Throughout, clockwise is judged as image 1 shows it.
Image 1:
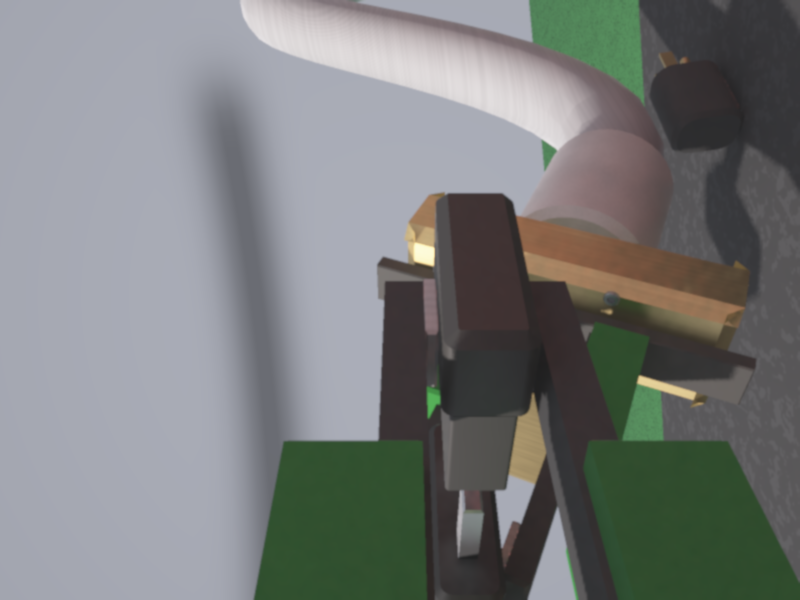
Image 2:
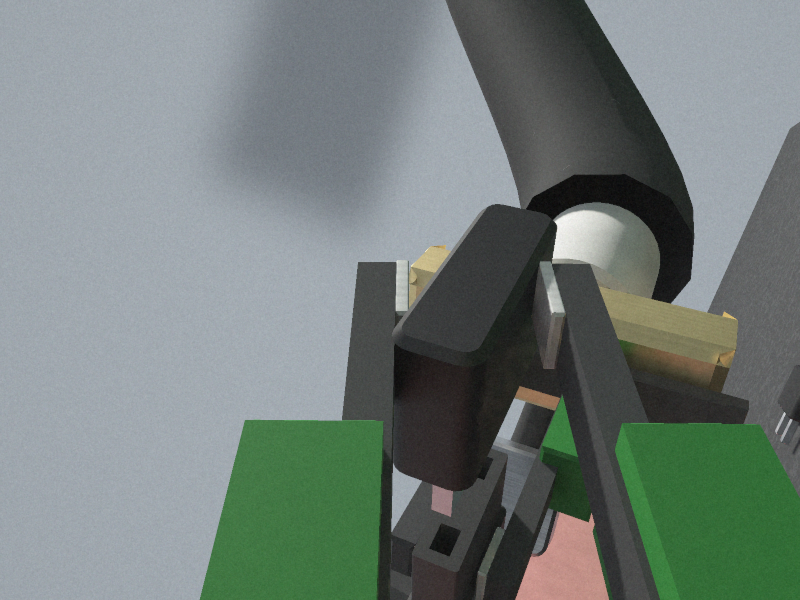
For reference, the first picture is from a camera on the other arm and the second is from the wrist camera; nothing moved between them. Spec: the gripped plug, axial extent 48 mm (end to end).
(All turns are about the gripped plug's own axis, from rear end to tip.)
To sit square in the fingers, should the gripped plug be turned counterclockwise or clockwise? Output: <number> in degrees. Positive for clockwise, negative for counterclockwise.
24
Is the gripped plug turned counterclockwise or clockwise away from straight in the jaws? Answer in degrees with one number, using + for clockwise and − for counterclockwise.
-24
